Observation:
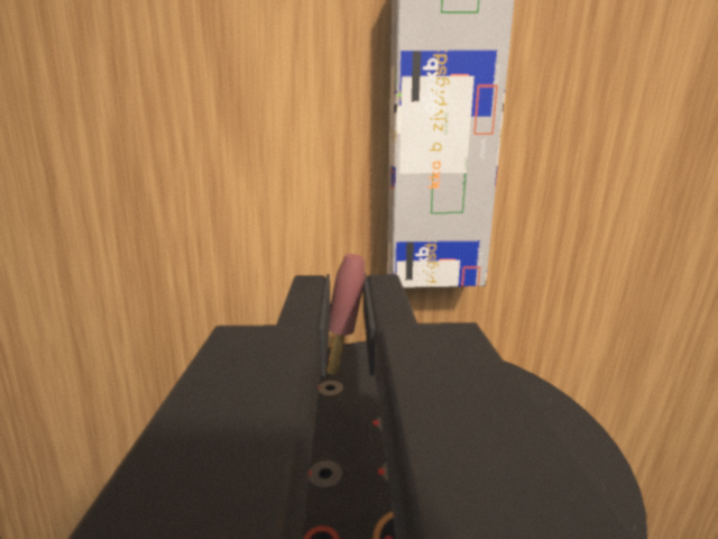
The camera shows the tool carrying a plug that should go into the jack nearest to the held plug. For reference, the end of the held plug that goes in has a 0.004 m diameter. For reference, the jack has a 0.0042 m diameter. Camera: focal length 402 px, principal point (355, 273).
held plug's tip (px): (332, 372)
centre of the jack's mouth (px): (330, 387)
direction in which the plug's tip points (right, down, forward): [-0.18, 0.93, 0.31]
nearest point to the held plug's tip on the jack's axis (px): (329, 363)
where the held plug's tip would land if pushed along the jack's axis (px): (332, 397)
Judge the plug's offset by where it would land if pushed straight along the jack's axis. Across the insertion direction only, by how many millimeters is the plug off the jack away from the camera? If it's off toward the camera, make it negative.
-6.2 mm
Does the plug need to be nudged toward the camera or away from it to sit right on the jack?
Away from it
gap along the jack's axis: 10.5 mm
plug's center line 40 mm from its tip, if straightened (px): (329, 267)
